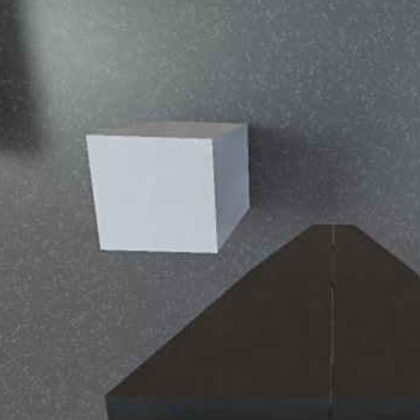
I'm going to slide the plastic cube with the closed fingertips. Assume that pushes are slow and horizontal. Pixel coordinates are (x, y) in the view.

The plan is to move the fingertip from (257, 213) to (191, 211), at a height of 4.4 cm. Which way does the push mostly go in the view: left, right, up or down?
left

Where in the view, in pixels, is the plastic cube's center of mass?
(183, 178)

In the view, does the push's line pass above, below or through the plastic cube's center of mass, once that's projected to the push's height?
Below it

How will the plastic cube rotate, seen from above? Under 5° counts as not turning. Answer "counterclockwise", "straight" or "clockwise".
clockwise
